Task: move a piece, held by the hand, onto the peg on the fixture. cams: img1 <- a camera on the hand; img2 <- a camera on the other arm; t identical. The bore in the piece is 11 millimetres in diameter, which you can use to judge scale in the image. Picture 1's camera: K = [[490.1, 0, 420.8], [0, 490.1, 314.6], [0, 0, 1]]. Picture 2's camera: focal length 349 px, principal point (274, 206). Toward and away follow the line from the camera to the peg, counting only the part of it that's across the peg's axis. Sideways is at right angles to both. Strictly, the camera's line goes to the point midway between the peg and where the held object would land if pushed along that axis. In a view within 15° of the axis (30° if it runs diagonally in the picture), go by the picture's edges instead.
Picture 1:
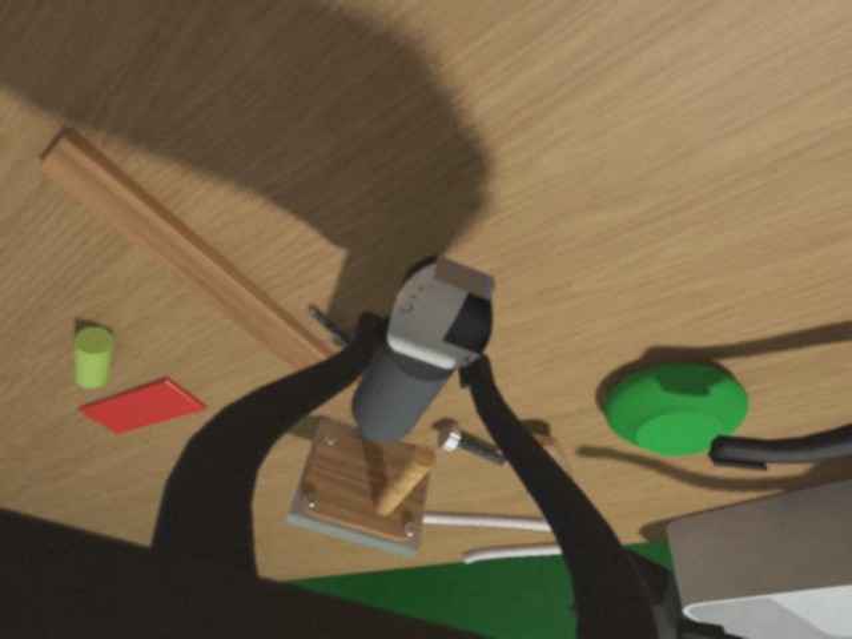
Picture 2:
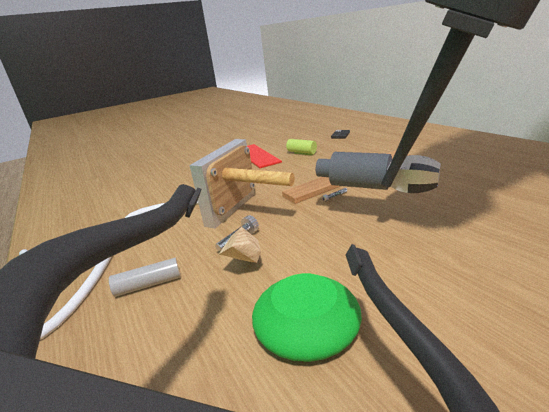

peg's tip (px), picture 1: (424, 455)
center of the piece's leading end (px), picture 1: (374, 424)
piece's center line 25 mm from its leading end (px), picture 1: (394, 393)
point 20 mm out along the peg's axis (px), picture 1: (442, 434)
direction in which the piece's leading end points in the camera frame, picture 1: [-0.35, 0.62, 0.70]
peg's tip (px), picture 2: (291, 179)
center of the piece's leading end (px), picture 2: (318, 167)
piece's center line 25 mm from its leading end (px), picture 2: (349, 169)
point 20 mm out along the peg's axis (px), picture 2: (316, 181)
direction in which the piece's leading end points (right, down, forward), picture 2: [-0.89, -0.11, 0.44]
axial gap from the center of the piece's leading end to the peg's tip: 11.8 mm
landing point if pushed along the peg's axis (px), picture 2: (304, 166)
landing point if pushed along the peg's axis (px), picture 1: (366, 437)
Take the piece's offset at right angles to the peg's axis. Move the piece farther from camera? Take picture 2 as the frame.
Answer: No
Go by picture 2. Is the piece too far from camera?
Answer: Yes
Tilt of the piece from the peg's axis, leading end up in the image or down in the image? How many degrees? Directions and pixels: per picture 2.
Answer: 0.0°
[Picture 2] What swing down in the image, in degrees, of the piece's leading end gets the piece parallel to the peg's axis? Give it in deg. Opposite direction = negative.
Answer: 0.0
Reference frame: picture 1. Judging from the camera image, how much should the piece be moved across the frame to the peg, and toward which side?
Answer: 24.2 mm toward the right
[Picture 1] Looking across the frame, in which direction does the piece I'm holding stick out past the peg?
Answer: To the left.
